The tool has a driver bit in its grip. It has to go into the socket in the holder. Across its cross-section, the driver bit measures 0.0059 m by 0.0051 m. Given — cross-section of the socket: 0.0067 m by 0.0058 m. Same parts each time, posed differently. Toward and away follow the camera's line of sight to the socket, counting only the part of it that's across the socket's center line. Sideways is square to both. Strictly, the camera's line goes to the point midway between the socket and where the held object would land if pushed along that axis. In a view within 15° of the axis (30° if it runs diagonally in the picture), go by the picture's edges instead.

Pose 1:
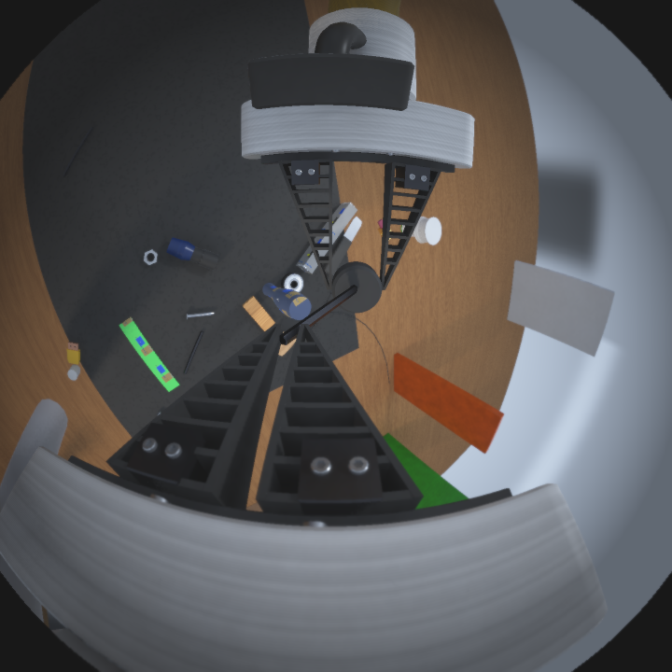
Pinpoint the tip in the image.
(354, 289)
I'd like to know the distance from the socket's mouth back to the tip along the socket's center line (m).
0.0020 m

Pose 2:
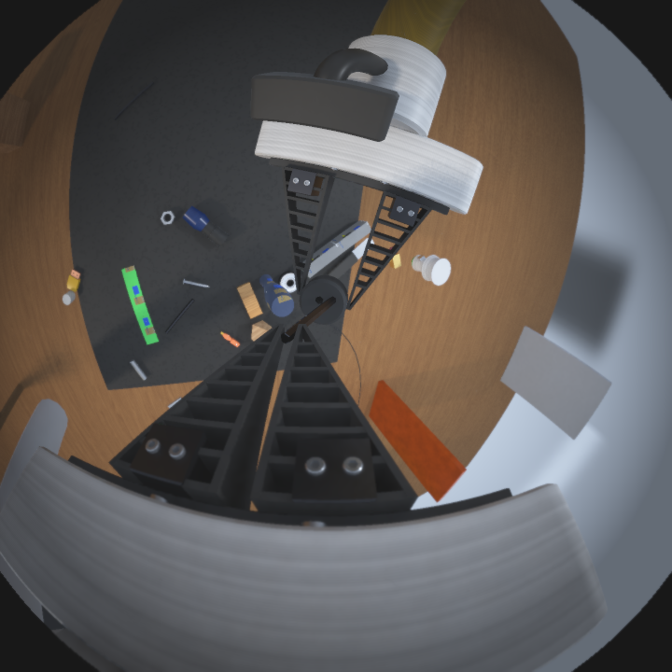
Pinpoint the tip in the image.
(332, 299)
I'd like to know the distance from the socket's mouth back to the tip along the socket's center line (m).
0.0006 m

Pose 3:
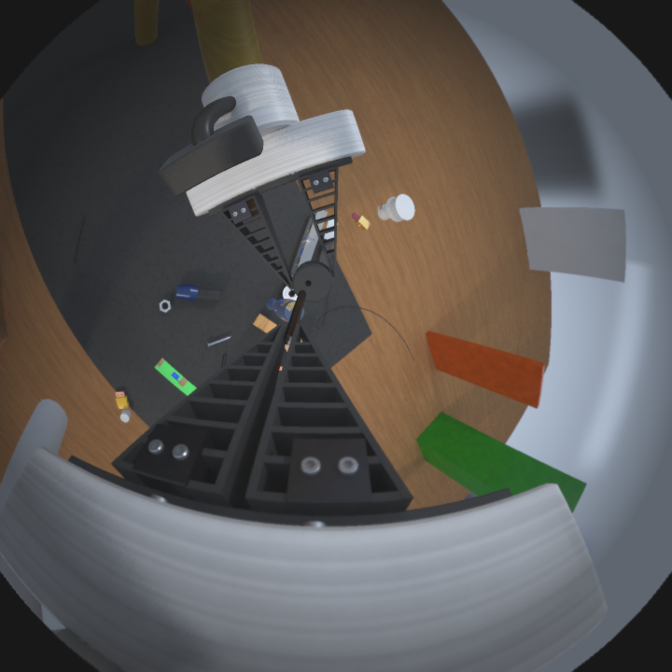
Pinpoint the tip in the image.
(302, 293)
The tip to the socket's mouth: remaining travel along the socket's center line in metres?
Unclear at this size: roughly 0.0350 to 0.0590 m. A closer look would help.

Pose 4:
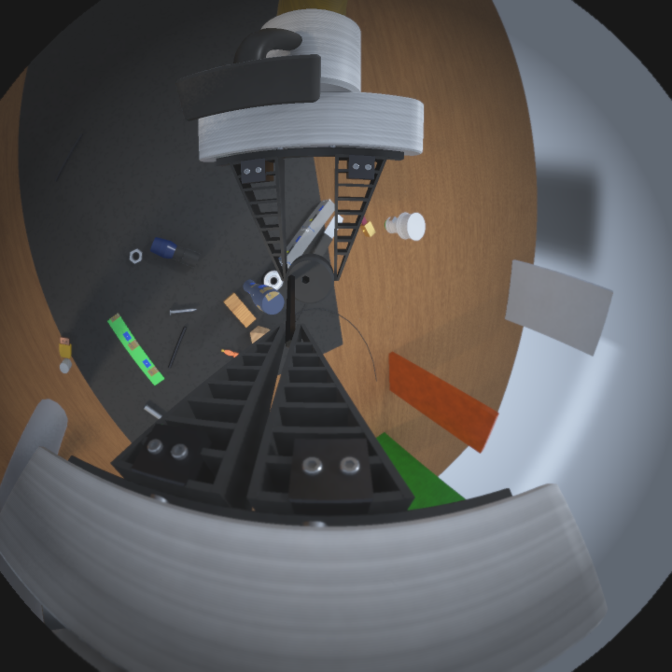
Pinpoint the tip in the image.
(291, 278)
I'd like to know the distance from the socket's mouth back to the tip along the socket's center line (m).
0.0006 m

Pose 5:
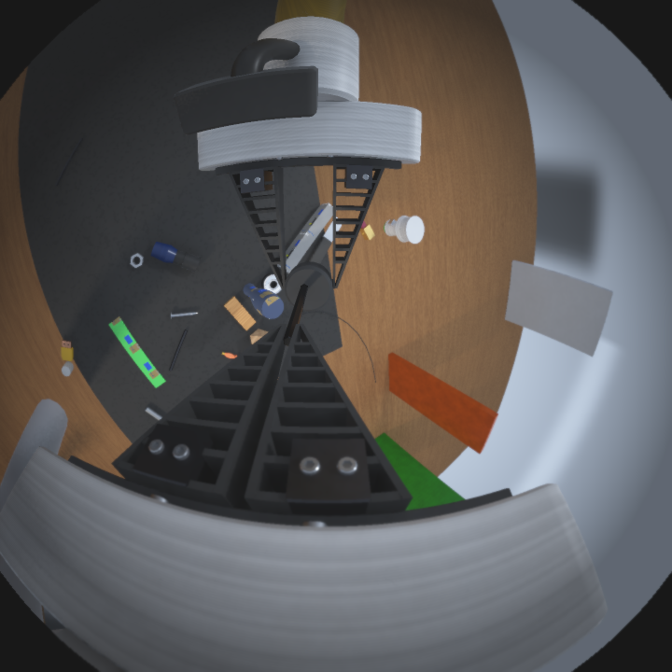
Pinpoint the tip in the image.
(304, 288)
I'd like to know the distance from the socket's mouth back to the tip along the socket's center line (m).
0.0009 m
